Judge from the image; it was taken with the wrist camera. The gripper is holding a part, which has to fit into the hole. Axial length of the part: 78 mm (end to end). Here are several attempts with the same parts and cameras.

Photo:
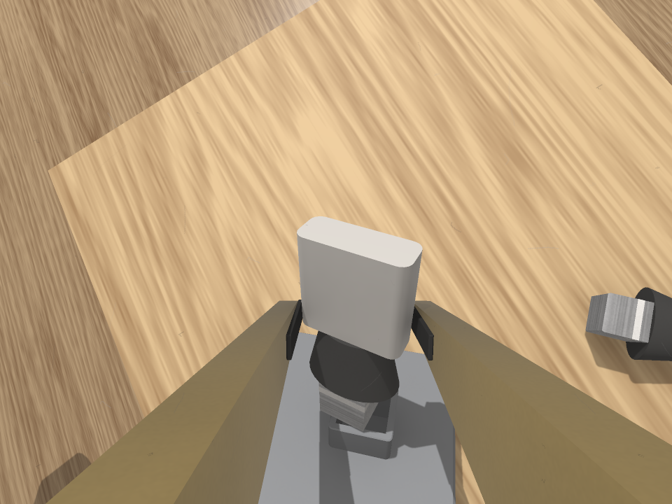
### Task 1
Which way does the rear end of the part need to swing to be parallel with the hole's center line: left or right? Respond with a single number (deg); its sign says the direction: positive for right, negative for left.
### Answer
0
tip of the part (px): (352, 403)
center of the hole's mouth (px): (364, 406)
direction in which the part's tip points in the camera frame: [0.00, 0.82, 0.57]

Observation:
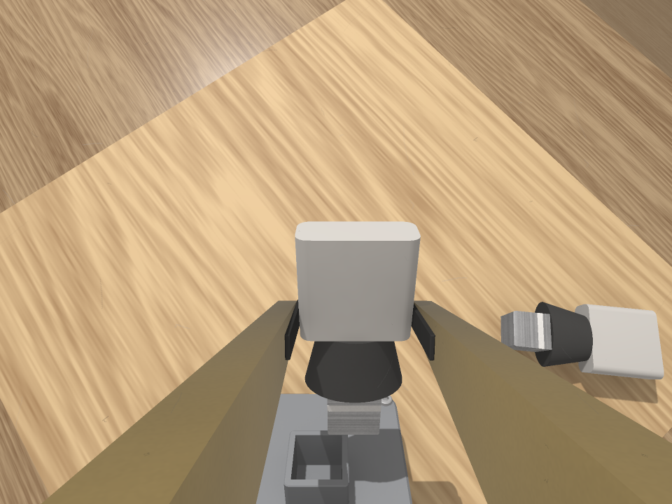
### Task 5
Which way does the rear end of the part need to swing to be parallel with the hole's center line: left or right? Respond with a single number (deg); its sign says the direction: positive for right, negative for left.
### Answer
0
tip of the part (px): (352, 414)
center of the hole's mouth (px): (317, 456)
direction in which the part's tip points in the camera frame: [0.00, 0.89, 0.46]

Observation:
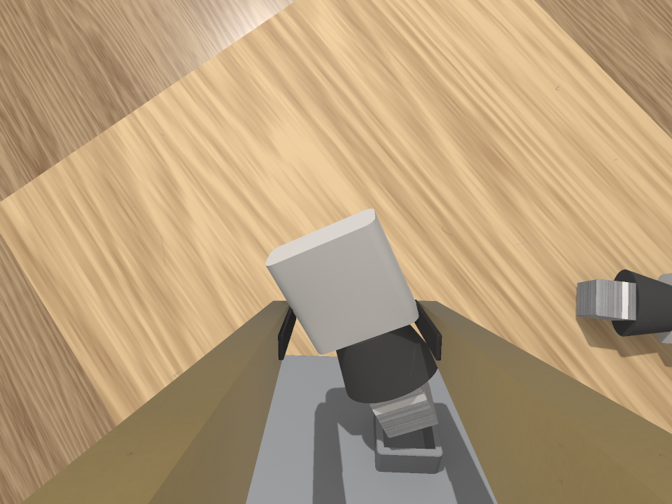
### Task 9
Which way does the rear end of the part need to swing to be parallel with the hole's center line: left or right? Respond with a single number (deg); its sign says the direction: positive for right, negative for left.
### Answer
27
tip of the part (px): (410, 411)
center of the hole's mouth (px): (407, 424)
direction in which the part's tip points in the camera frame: [0.42, 0.83, 0.37]

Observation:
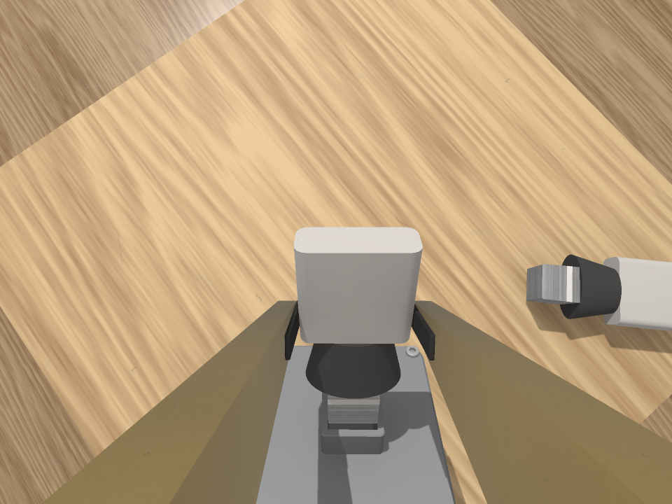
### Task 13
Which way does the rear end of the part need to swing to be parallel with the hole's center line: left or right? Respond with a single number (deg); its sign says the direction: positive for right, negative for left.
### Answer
0
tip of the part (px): (352, 403)
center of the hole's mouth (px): (351, 407)
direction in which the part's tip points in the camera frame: [0.00, 0.82, 0.57]

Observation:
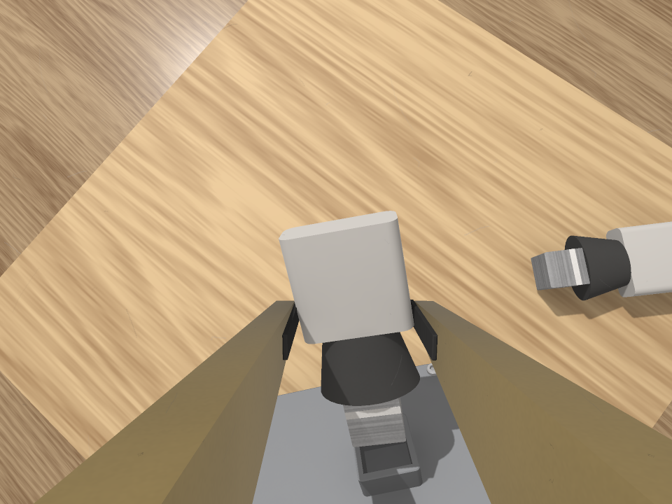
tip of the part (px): (378, 425)
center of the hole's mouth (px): (383, 445)
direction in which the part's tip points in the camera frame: [0.19, 0.93, 0.31]

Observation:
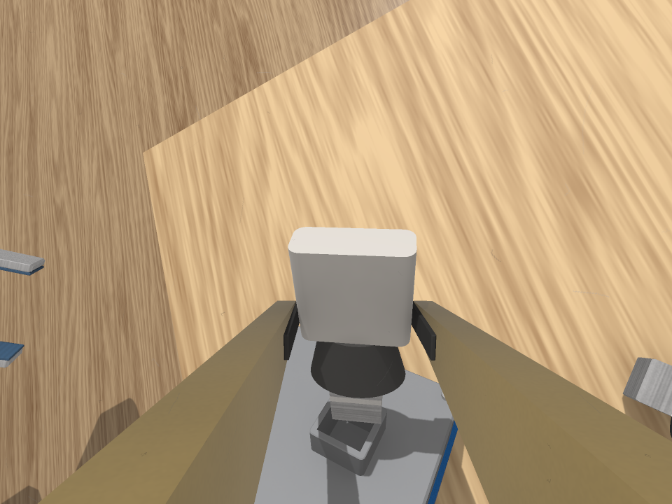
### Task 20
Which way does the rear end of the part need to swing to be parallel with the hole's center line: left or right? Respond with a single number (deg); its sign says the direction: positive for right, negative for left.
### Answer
2
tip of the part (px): (358, 401)
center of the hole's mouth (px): (349, 420)
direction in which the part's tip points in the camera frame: [0.06, 0.81, 0.58]

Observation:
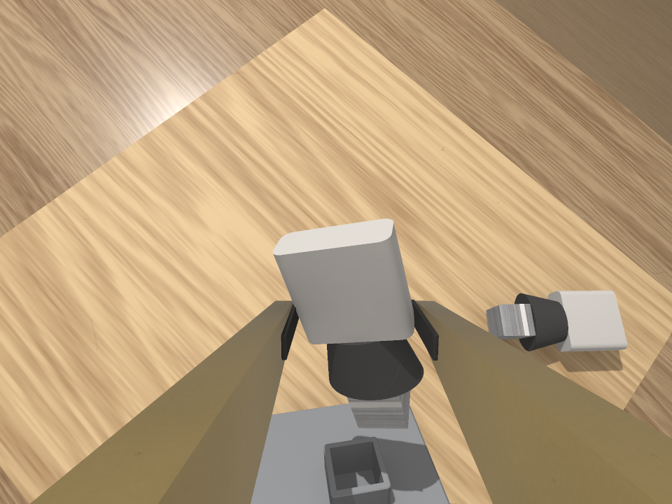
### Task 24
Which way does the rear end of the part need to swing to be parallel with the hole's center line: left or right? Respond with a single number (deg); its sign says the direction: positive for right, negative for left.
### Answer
13
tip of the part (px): (385, 408)
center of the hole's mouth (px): (355, 464)
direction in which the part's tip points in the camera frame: [0.26, 0.84, 0.48]

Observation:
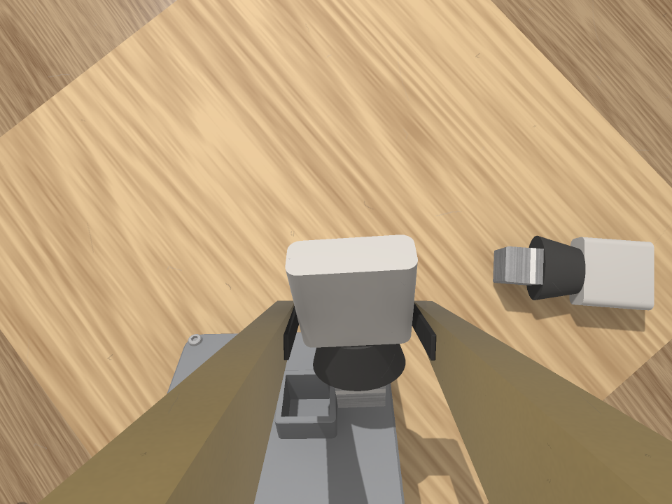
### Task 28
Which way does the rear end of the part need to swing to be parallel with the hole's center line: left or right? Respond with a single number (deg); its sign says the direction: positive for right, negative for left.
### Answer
3
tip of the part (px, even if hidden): (360, 386)
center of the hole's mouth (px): (306, 394)
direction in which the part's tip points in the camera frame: [0.08, 0.71, 0.70]
